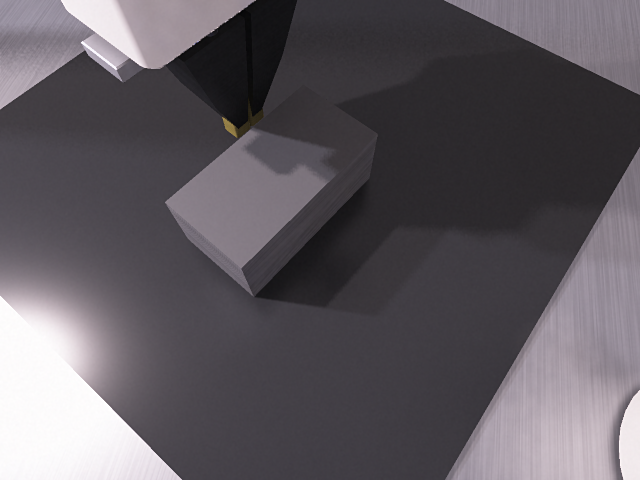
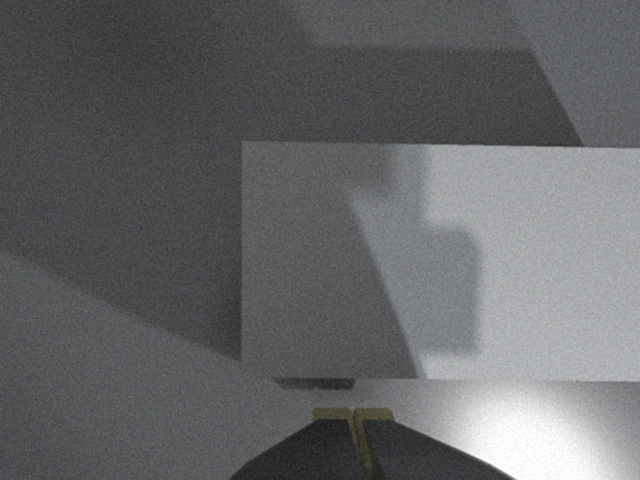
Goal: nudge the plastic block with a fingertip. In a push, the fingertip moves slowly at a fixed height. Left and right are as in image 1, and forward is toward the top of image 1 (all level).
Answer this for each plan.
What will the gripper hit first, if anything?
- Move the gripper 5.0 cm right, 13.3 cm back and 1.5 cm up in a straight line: The plastic block
